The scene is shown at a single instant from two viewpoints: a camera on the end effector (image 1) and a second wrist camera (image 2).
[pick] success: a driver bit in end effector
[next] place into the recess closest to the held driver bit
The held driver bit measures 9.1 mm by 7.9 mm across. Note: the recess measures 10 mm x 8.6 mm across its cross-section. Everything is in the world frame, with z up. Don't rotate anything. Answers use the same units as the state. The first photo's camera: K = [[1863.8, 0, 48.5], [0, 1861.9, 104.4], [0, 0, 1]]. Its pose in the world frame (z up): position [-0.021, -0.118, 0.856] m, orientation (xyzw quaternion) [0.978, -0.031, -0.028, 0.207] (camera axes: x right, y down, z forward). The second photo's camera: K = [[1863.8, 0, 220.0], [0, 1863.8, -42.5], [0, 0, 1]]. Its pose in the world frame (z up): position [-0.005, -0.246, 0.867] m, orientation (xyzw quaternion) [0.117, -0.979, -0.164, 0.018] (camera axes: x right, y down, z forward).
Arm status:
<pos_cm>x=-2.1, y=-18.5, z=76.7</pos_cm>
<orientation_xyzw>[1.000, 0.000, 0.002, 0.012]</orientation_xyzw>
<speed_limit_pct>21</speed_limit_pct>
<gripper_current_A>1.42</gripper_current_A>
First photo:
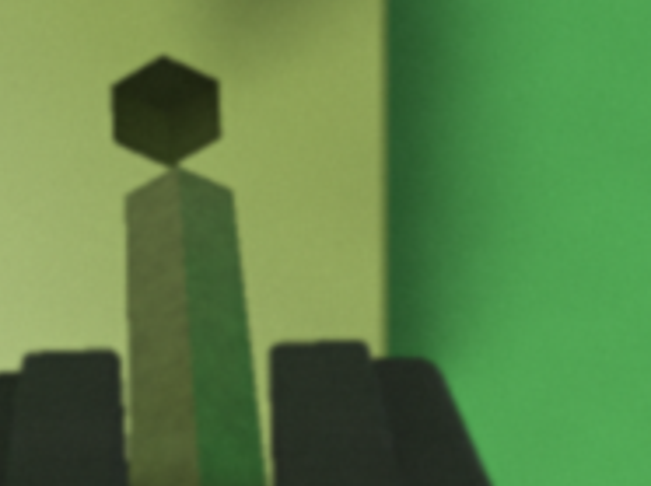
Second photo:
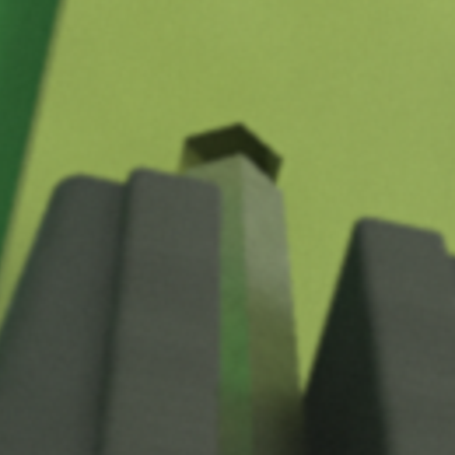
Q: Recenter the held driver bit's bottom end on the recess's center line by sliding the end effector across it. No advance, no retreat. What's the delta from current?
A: x=-0.1, y=0.3, z=0.0
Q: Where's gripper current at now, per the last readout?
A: 1.42 A
